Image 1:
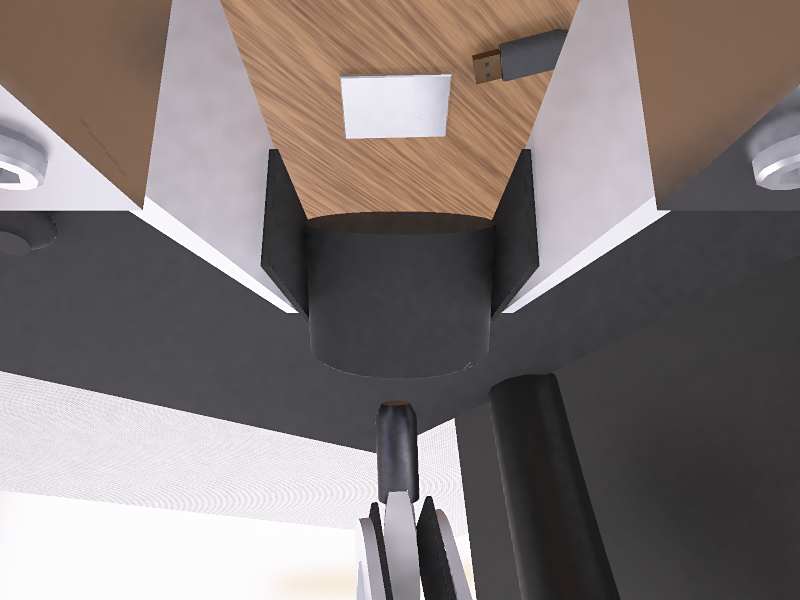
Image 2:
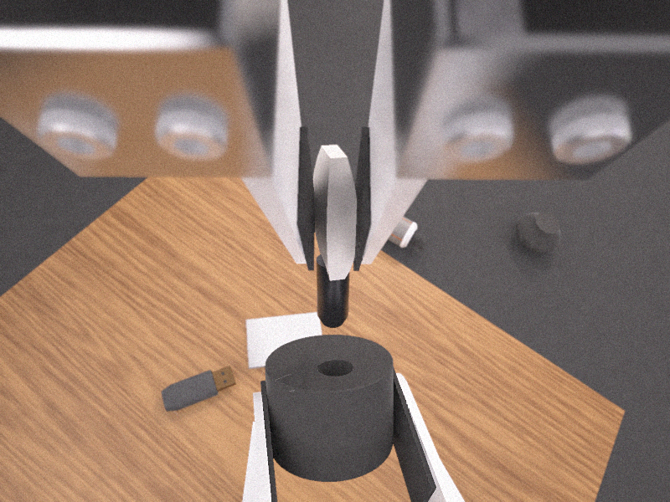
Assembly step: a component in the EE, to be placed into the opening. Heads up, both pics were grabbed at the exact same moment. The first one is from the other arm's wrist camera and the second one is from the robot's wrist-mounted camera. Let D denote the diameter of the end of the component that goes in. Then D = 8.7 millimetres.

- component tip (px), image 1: (395, 403)
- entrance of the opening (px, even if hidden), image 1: (396, 354)
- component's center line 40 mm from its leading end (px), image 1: (402, 595)
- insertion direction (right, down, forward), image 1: [0.00, -0.96, -0.27]
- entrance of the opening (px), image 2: (335, 367)
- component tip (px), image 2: (332, 321)
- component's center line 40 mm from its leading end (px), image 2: (333, 185)
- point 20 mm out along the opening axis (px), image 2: (333, 298)
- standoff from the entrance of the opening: 12.4 mm
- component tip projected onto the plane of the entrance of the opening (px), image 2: (333, 362)
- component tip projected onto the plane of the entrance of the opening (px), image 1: (395, 348)
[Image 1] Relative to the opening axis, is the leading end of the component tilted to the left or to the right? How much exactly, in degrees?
left, 2 degrees
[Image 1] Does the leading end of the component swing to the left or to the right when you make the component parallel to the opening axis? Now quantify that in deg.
right, 2 degrees
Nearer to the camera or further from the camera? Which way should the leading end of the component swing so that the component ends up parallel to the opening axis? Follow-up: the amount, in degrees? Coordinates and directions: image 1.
nearer, 18 degrees
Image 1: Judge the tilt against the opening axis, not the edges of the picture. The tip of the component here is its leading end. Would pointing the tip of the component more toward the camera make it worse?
No
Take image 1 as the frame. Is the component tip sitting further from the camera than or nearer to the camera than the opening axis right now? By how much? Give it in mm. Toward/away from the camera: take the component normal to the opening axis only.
further, 3.3 mm
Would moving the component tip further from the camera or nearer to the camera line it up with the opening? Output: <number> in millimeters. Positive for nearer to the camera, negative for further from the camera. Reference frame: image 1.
3.3
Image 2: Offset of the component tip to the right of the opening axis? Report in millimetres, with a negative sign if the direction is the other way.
-0.4
